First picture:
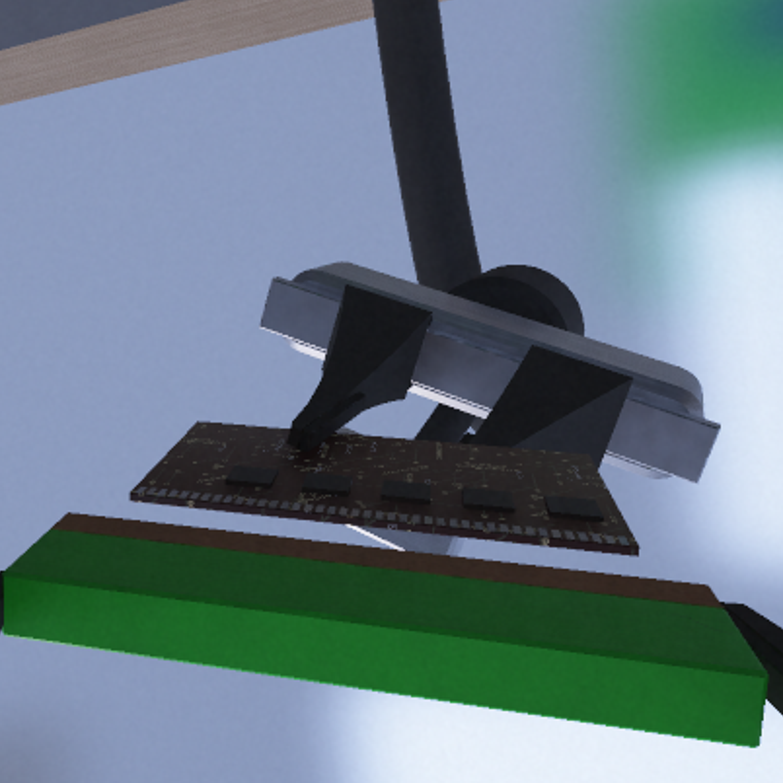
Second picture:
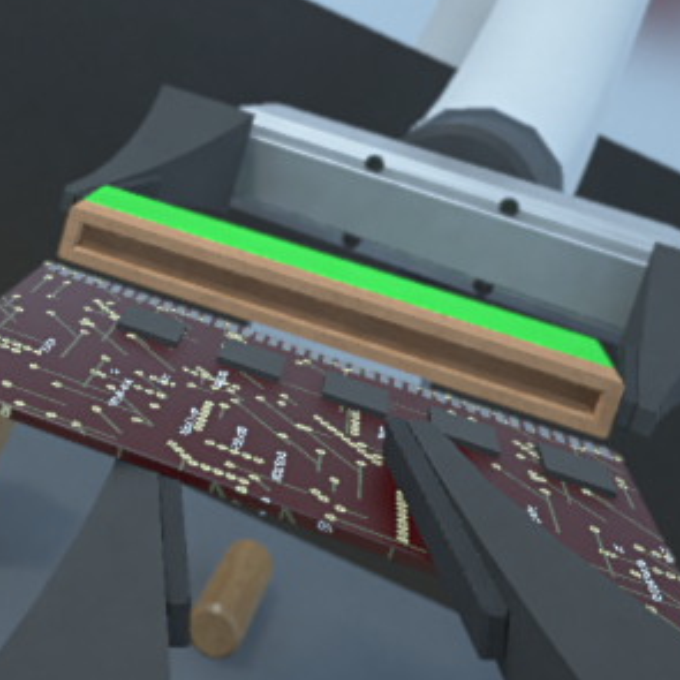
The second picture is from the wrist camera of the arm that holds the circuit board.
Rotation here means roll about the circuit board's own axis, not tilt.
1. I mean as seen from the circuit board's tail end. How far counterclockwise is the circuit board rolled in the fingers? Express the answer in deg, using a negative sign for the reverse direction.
-14.0

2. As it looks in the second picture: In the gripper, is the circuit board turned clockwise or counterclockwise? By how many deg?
Clockwise, 14.0 degrees

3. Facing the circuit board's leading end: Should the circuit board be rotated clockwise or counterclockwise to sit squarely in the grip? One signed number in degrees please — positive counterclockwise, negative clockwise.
-14.0

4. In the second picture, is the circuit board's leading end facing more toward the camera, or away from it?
Away
